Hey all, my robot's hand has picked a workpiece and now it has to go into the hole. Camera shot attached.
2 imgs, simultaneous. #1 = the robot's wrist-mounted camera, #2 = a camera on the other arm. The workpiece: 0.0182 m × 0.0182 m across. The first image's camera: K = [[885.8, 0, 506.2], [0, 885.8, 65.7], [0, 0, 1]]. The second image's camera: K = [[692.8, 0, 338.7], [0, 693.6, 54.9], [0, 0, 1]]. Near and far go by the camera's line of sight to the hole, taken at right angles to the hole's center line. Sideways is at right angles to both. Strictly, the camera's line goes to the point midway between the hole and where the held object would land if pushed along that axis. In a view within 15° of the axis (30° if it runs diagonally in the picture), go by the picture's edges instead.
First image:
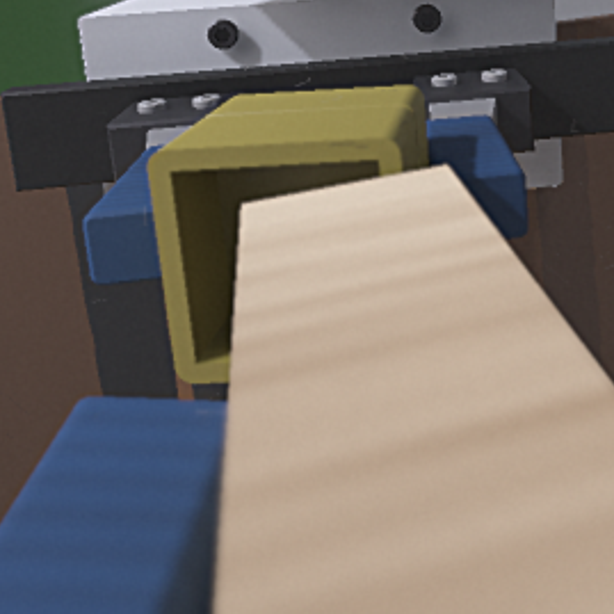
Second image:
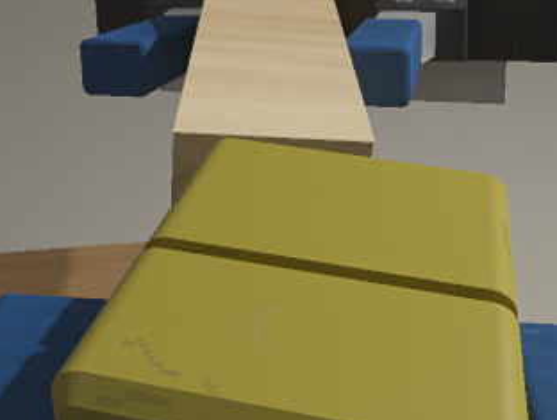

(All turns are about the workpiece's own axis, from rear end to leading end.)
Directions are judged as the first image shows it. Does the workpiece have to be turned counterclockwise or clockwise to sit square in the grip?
Clockwise
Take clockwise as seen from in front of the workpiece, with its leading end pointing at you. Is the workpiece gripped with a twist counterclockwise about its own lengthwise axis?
No
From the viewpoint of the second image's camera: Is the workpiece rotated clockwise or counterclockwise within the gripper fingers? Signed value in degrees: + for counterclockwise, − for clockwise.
-9
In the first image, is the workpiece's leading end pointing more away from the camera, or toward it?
Away
